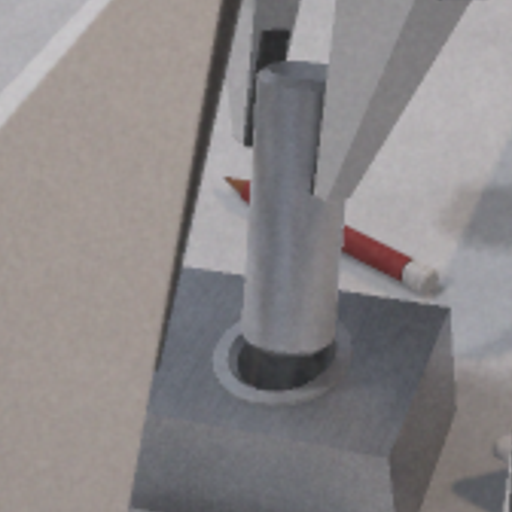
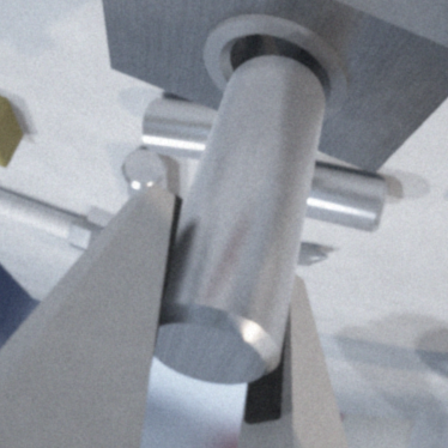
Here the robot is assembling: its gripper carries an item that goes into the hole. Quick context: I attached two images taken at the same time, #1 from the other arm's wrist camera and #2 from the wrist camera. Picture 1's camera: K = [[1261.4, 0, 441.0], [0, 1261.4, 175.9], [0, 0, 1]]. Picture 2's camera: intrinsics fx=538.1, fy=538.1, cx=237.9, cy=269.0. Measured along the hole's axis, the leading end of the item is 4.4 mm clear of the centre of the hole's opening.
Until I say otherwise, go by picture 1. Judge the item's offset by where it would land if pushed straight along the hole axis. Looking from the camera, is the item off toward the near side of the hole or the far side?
Near side

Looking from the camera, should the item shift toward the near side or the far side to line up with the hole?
Far side

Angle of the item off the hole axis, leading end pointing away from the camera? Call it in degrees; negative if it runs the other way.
-17

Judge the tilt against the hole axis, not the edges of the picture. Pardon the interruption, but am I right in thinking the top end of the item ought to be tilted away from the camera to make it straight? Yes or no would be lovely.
No

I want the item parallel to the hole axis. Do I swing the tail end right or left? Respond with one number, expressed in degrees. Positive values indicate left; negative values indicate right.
12

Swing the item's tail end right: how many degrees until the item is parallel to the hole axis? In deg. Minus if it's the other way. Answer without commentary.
-12
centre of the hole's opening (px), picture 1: [282, 352]
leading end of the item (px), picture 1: [287, 340]
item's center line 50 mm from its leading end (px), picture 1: [301, 146]
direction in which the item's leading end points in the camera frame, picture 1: [-0.10, 0.95, 0.29]
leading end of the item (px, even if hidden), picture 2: [276, 96]
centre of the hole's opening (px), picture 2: [273, 78]
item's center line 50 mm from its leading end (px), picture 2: [230, 264]
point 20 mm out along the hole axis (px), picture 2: [246, 150]
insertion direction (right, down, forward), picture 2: [0.33, -0.90, 0.27]
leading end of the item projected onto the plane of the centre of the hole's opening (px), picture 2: [282, 81]
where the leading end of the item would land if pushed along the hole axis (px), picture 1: [290, 353]
